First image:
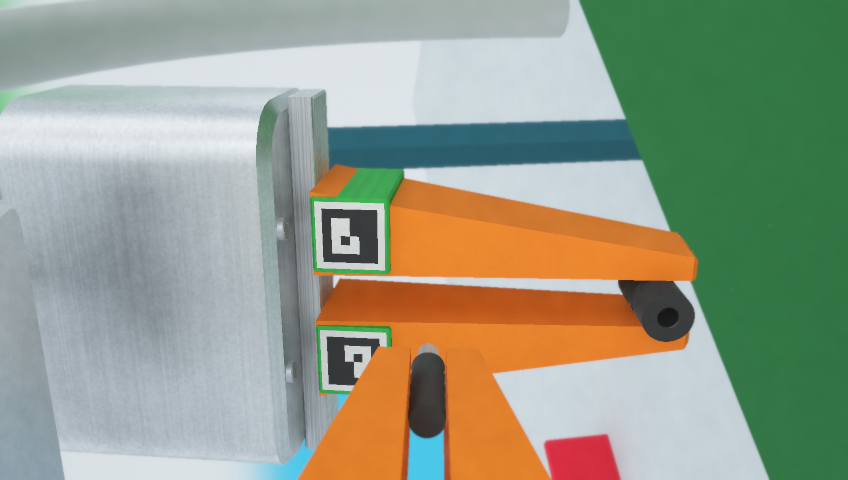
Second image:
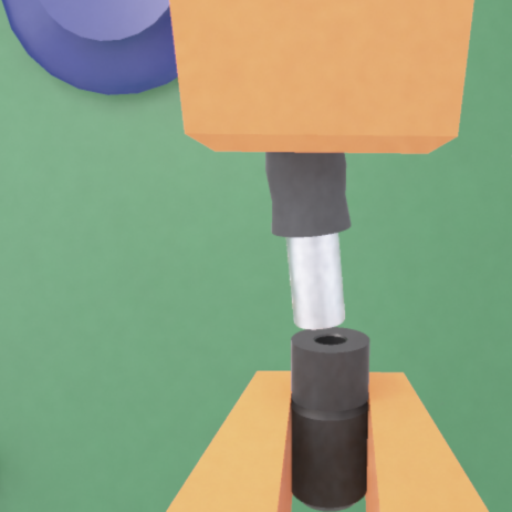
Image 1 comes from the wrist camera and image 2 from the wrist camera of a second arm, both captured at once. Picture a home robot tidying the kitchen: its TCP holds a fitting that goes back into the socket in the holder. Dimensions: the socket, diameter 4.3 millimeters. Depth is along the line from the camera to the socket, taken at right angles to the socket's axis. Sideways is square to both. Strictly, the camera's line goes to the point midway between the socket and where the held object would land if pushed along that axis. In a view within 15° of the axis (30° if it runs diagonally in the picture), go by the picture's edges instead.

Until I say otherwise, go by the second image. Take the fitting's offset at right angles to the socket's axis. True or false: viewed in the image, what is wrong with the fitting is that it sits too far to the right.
False

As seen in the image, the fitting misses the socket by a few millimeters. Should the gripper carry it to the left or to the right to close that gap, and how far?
To the right, 1.1 mm

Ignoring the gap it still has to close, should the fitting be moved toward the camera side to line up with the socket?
No

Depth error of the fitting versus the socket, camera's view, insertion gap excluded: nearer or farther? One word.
nearer

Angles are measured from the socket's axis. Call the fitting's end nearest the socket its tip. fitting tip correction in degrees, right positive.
-5

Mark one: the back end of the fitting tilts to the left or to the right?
left

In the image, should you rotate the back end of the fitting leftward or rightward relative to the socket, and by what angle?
Rightward, 5°
